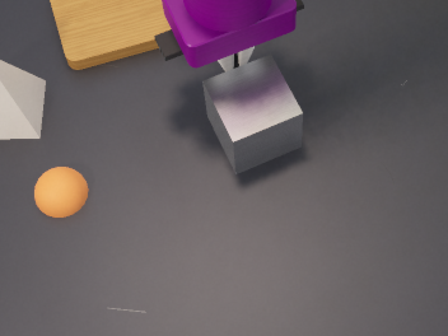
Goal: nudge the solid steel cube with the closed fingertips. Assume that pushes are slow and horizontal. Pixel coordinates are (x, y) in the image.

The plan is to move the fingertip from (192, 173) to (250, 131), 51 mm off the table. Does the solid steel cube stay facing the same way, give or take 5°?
No.
